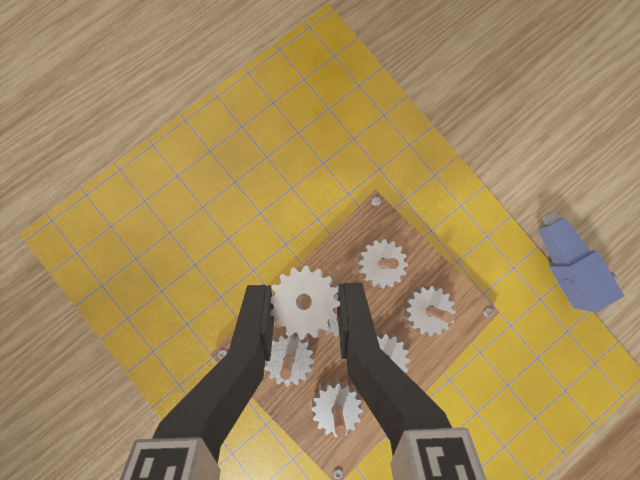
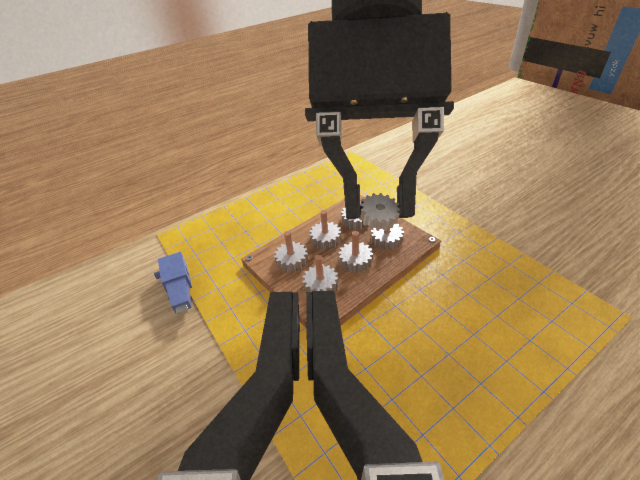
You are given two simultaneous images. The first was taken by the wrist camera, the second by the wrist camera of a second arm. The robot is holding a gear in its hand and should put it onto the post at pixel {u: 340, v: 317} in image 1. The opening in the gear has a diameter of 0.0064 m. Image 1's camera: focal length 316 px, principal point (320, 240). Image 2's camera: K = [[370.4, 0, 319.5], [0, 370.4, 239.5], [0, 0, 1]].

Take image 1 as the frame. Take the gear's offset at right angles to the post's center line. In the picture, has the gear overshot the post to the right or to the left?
It has overshot to the left.
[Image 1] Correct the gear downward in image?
Yes
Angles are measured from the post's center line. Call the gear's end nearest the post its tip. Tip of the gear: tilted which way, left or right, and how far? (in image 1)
7° to the right
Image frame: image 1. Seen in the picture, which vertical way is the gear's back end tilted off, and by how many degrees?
Up, 8°
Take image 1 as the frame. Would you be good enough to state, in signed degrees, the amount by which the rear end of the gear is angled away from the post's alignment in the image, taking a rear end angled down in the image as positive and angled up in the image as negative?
-8°
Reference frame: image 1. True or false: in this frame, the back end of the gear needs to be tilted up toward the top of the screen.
False
